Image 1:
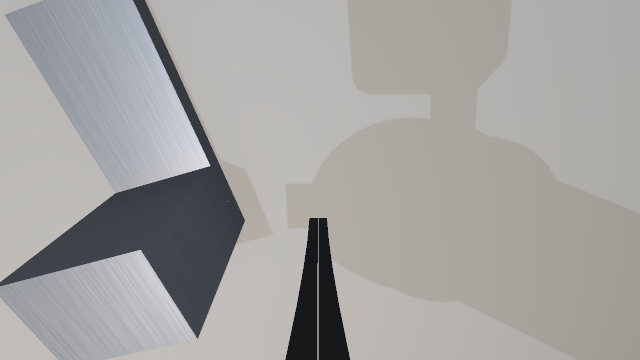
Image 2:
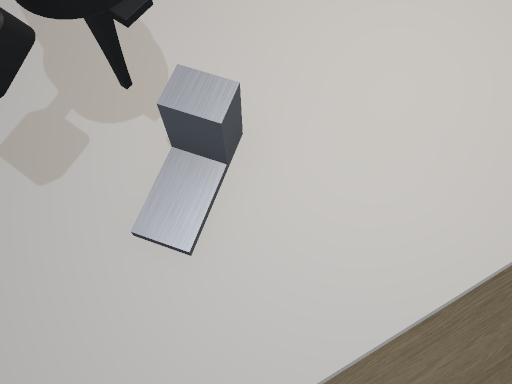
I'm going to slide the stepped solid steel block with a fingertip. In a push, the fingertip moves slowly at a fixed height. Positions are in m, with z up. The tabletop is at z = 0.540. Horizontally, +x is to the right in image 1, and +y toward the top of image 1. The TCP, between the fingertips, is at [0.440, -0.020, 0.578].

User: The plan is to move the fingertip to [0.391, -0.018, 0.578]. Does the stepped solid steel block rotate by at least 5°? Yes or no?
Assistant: No

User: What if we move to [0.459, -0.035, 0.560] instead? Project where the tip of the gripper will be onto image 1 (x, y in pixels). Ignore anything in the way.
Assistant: [362, 232]

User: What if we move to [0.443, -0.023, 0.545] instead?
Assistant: [325, 189]

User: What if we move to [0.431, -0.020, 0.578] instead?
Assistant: [292, 223]
